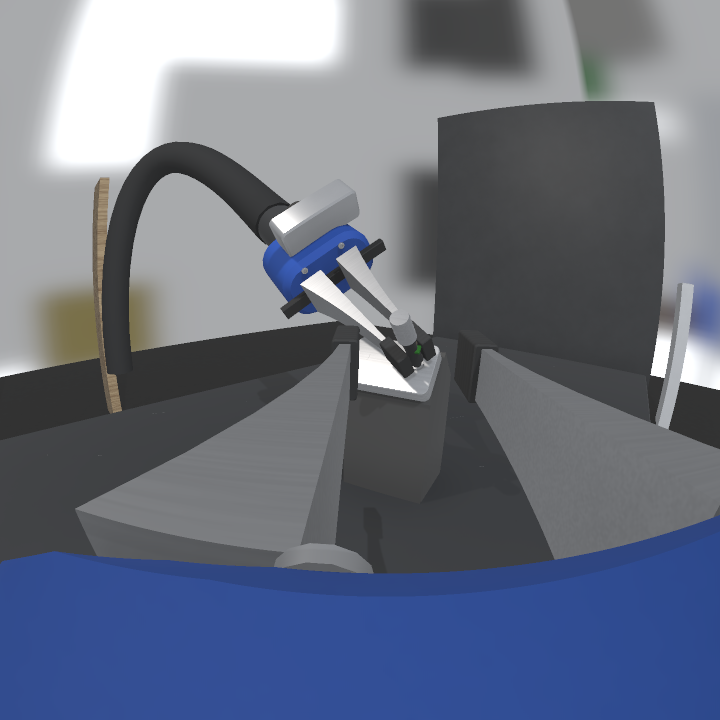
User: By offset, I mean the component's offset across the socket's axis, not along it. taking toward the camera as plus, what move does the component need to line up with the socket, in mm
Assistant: -2.2 mm
